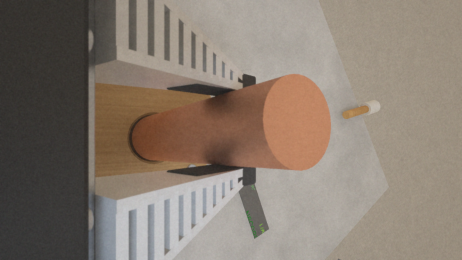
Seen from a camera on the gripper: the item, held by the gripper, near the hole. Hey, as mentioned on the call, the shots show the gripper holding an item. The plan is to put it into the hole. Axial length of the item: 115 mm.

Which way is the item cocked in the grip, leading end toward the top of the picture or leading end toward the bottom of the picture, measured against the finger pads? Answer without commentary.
down
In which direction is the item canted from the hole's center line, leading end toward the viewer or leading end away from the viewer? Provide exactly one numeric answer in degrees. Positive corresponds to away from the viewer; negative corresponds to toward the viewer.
-4
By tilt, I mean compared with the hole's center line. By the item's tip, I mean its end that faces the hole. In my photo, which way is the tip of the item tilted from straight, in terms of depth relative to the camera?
Toward the camera
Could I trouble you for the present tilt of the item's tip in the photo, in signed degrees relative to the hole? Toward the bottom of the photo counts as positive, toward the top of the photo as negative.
+2°
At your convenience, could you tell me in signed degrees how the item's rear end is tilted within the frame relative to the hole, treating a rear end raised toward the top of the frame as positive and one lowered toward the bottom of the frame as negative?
+2°
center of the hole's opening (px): x=154, y=138
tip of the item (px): x=154, y=137
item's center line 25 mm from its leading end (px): x=171, y=136
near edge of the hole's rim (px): x=129, y=138
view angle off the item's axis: 20 deg
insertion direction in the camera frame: [-0.50, 0.03, 0.86]
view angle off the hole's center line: 16 deg
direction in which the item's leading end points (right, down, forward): [-0.56, 0.06, 0.83]
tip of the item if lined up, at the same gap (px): x=154, y=138
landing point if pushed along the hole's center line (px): x=154, y=137
